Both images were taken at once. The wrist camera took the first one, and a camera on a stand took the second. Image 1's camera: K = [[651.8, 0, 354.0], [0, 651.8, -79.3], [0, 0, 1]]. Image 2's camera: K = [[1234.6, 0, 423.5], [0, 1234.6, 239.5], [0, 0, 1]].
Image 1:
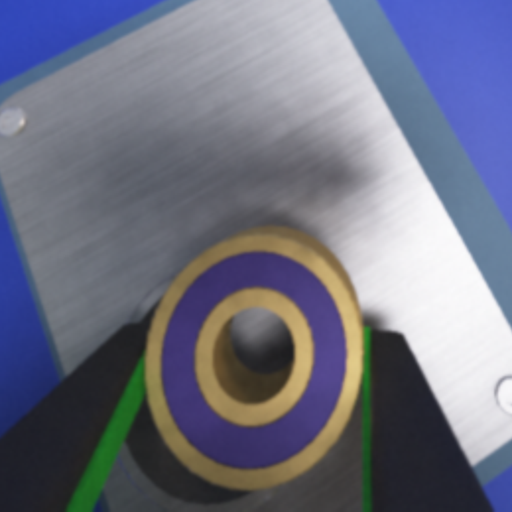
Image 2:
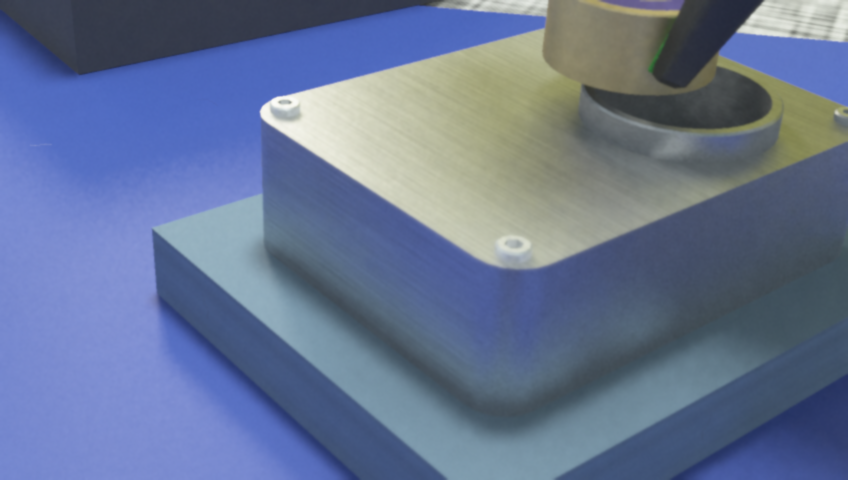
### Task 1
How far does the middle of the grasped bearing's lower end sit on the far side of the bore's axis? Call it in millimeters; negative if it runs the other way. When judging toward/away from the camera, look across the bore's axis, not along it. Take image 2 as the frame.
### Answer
5.2
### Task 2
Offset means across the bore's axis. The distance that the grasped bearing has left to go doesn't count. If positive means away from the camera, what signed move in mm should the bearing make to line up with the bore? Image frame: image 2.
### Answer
-5.2 mm
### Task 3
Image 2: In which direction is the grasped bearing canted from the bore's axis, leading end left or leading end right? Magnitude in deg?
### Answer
Left, 1.0°
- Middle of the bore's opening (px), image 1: (215, 382)
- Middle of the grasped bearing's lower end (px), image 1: (267, 331)
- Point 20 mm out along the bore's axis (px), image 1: (187, 422)
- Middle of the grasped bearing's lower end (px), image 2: (628, 60)
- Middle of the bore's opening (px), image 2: (682, 91)
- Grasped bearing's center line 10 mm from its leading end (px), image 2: (635, 10)
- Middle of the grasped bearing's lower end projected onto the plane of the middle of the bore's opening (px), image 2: (626, 74)
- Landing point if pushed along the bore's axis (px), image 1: (269, 327)
